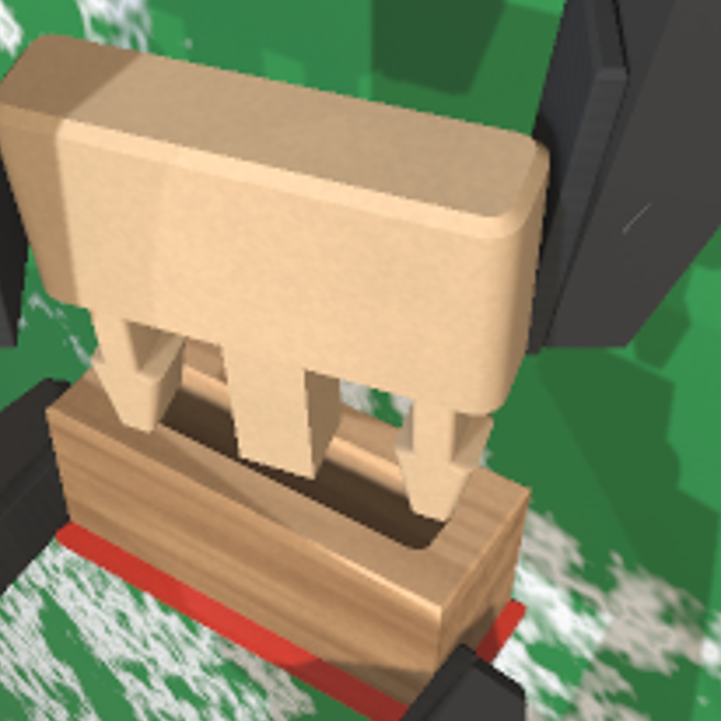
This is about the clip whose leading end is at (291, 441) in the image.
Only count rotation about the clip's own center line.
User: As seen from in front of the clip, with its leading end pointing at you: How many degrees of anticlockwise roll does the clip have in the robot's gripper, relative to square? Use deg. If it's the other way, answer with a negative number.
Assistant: +22
